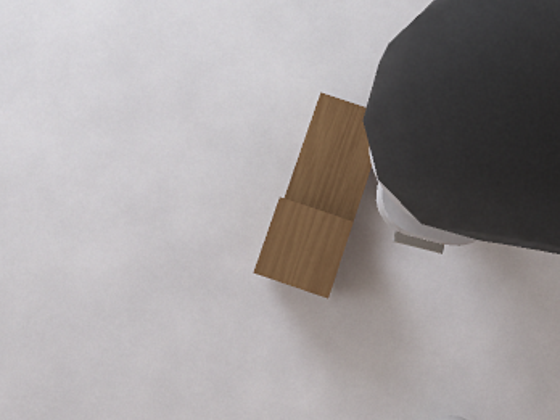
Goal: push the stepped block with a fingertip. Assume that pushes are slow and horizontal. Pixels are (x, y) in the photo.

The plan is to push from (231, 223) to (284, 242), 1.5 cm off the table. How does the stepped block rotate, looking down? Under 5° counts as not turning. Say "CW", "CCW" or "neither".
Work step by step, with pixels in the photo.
In the photo, it goes mostly right.
The center of mass is at (317, 213).
The push's line passes below the center of mass.
Pushing right, below the center of mass, turns it counterclockwise.
Answer: CCW
